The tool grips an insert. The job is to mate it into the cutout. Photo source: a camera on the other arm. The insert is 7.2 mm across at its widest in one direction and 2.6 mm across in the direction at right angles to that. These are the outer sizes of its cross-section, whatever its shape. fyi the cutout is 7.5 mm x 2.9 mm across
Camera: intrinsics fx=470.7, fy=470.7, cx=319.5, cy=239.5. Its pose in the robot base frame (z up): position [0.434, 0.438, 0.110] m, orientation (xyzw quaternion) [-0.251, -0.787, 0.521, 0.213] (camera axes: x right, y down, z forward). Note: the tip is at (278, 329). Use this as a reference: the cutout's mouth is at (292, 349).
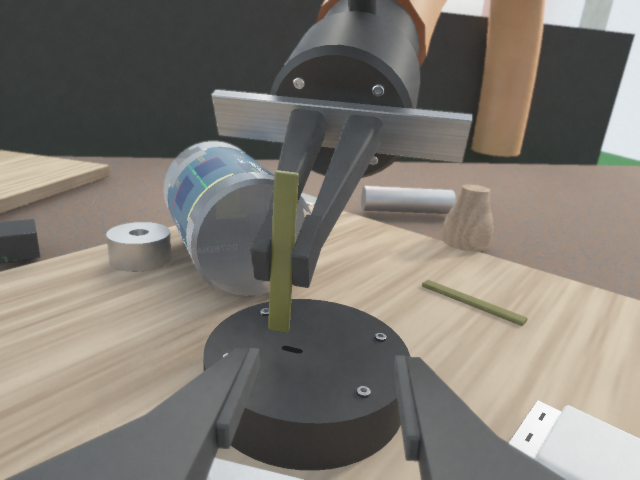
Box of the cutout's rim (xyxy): [281, 345, 302, 353]
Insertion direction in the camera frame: [-0.07, 0.93, 0.37]
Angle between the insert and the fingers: 68°
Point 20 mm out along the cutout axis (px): (295, 297)
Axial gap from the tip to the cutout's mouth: 8 mm
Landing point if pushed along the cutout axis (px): (277, 349)
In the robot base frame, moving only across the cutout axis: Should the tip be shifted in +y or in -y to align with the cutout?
+y
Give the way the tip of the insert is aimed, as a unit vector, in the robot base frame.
[0.00, 0.00, -1.00]
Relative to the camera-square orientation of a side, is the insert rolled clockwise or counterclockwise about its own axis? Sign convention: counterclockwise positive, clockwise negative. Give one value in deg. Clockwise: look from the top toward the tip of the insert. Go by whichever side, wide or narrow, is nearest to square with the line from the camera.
-15
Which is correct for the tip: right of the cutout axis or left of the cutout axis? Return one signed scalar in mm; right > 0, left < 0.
-5
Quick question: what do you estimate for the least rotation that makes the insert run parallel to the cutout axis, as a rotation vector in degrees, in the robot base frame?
[0, 0, 0]
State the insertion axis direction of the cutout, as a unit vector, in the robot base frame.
[0.00, 0.00, -1.00]
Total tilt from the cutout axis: 0°
